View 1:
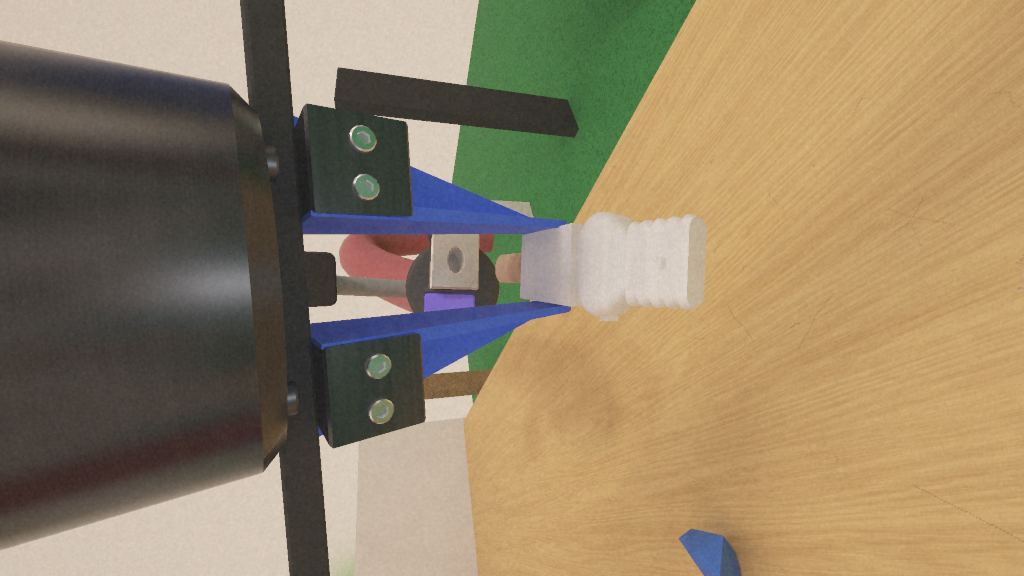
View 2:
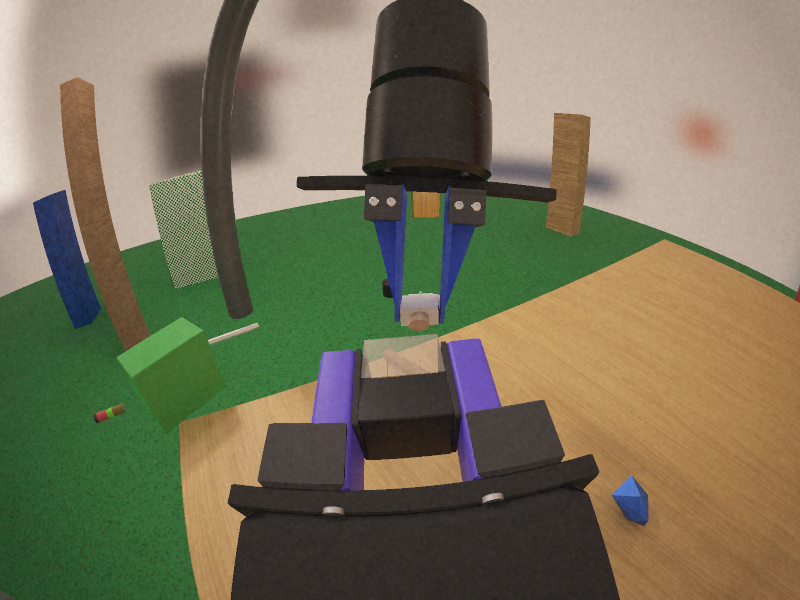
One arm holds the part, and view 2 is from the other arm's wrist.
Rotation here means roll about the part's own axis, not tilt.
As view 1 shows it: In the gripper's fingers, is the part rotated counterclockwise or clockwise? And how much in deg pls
clockwise, 6°
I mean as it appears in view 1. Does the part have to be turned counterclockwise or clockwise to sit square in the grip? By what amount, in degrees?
counterclockwise, 6°
